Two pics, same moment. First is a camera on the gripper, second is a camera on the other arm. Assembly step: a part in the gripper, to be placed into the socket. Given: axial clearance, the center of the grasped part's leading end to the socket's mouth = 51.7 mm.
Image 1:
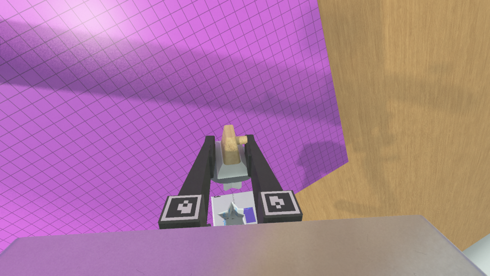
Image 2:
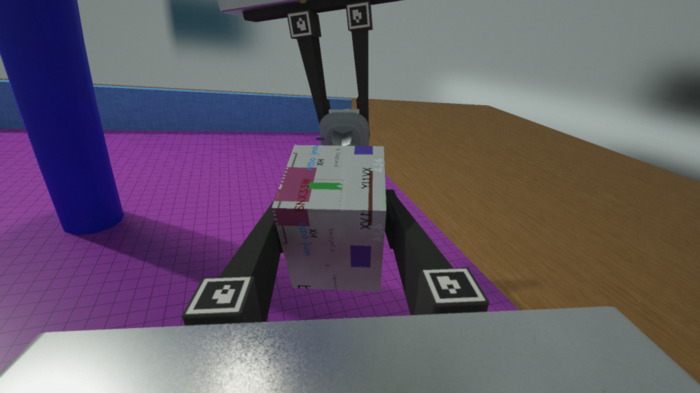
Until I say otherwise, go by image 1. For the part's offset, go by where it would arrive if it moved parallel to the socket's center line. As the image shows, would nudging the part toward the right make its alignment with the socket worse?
No
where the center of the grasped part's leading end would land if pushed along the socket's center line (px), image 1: [232, 211]
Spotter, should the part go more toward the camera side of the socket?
Yes
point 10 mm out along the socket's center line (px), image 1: [233, 211]
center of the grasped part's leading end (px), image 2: [341, 153]
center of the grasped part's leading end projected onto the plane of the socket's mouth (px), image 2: [335, 196]
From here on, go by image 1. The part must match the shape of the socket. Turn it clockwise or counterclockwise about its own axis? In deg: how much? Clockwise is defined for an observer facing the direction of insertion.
1 degree counterclockwise
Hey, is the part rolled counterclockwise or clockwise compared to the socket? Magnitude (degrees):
1 degree clockwise
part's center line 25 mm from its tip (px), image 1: [230, 164]
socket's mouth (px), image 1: [234, 216]
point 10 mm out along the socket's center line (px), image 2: [338, 180]
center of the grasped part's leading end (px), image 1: [231, 182]
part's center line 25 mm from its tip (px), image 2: [344, 137]
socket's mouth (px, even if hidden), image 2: [337, 190]
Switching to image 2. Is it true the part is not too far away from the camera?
No
